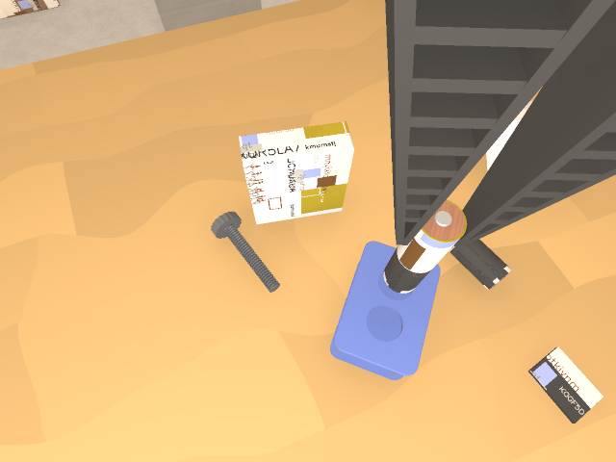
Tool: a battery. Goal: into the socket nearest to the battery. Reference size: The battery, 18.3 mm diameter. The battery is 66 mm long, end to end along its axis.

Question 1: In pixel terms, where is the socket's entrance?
(395, 283)

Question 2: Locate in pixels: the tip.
(400, 276)

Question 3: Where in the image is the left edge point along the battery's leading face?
(383, 276)

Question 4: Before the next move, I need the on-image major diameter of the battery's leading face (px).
36

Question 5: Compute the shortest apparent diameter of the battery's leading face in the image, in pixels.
32

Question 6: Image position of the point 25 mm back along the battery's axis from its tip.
(413, 259)

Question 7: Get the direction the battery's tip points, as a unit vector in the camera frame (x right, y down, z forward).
[-0.02, 0.43, 0.90]

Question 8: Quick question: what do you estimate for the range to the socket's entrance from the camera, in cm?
21.5 cm

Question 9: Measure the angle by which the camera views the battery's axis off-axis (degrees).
24

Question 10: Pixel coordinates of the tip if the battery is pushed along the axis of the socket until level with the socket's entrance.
(397, 281)

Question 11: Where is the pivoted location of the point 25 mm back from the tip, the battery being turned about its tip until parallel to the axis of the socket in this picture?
(413, 259)

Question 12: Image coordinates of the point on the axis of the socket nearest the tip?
(399, 278)
